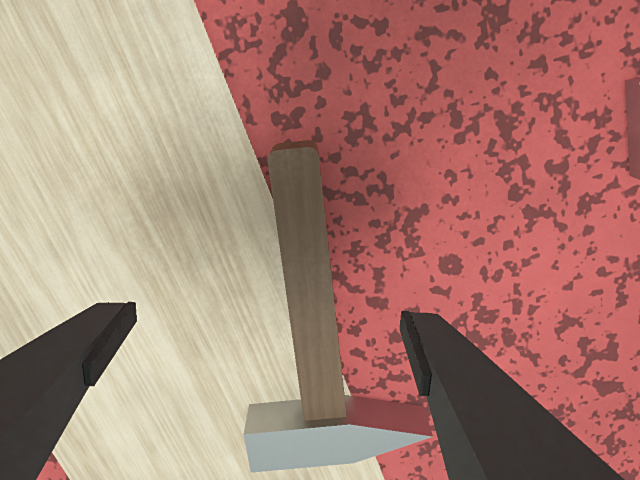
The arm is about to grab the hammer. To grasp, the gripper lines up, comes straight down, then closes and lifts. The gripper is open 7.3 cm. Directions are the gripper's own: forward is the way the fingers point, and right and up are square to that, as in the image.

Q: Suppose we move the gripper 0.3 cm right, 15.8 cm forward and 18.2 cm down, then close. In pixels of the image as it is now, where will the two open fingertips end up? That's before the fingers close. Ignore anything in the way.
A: (236, 445) and (344, 448)

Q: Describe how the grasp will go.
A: It slips out as the fingers close.

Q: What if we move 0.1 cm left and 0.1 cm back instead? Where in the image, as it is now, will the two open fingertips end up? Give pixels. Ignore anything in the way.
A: (133, 312) and (398, 321)

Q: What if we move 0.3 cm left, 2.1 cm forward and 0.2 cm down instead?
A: (149, 284) and (380, 292)

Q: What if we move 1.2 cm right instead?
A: (181, 312) and (443, 321)

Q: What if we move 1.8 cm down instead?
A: (141, 368) and (394, 376)
